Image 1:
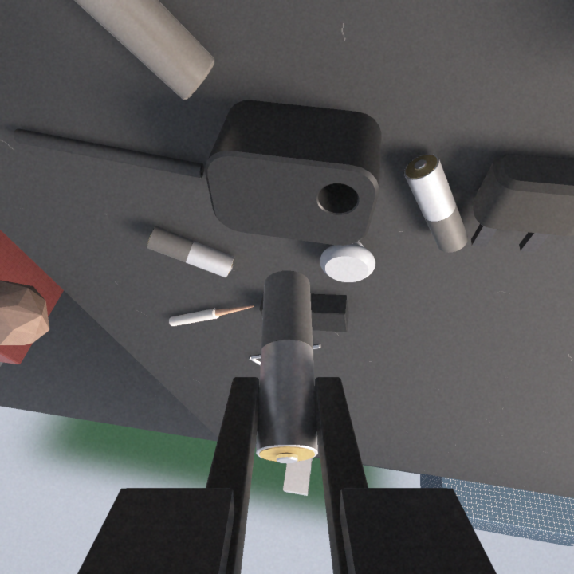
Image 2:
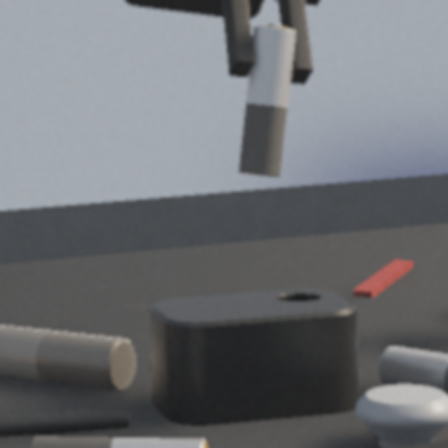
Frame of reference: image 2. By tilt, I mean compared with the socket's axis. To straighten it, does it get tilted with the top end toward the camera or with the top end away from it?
Top toward
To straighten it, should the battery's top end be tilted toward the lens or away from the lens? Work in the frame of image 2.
Toward the lens, 7 degrees.
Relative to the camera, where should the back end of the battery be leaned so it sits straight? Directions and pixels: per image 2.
Toward the camera
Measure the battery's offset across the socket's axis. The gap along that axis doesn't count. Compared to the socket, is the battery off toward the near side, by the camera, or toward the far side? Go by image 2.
Toward the near side, 1.9 mm.
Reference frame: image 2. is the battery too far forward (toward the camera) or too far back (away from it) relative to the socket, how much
too far forward, 1.9 mm
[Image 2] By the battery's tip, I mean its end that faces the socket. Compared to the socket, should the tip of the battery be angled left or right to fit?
Right.
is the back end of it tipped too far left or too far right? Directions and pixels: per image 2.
right
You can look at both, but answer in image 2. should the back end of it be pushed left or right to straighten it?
left
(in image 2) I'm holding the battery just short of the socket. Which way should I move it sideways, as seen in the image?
Right.
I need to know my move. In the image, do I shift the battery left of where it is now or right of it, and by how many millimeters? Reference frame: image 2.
Right of it, 12.2 mm
